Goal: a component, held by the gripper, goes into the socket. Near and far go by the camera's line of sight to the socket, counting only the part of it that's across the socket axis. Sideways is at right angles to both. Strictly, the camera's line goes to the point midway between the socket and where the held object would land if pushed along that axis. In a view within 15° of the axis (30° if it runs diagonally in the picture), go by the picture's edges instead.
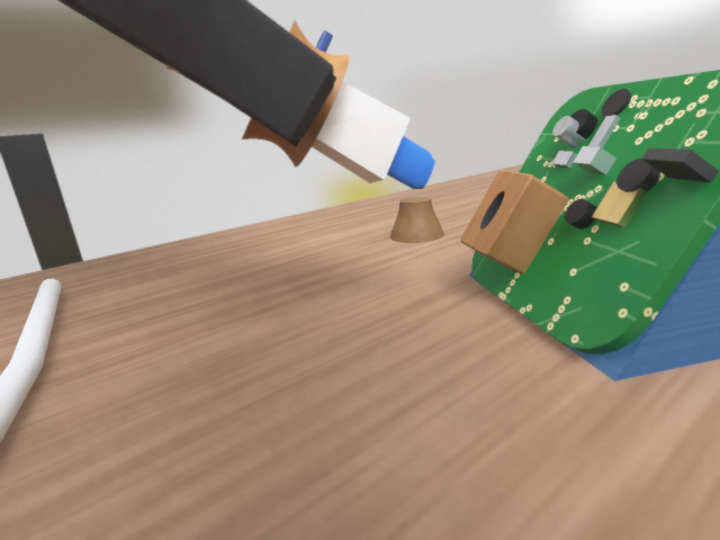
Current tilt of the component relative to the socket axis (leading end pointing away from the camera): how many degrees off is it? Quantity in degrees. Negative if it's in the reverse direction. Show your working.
Leading end at (428, 174)
20 mm back along its center line: (356, 132)
If it were straight, that would be at (355, 133)
The difference has a component of 0.9 px toward the camera
At about 0.75 px/mm, that's 0.9 / 0.75 = 1.2 mm
Its tail end leans asin(1.2 / 20) = 3° that way, so its leading end points away from the camera
So: 3
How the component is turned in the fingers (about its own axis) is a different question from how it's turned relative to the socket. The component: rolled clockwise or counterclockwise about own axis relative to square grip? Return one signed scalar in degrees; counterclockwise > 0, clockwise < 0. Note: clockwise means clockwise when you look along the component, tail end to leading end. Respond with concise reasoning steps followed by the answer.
Across its leading end, its midline runs from (422, 188) to (434, 160)
Square in the fingers, that would run from (420, 188) to (435, 160)
So it's rolled about 15° counterclockwise
So: 15
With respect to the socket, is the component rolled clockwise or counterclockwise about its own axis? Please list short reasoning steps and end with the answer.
Across its leading end, its midline runs from (422, 188) to (434, 160)
Matched to the socket, that would run from (420, 188) to (435, 160)
So it's rolled about 15° counterclockwise
So: Counterclockwise
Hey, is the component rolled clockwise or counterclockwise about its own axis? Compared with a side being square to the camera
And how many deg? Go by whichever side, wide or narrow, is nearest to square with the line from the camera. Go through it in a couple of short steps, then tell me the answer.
Across its leading end, its midline runs from (422, 188) to (434, 160)
Square to the camera, that would run from (420, 188) to (436, 160)
So it's rolled about 20° counterclockwise
So: Counterclockwise, 20°
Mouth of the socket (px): (492, 210)
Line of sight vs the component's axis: 66°
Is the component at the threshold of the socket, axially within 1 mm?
No
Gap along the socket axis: 19.8 mm
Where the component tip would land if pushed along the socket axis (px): (492, 210)
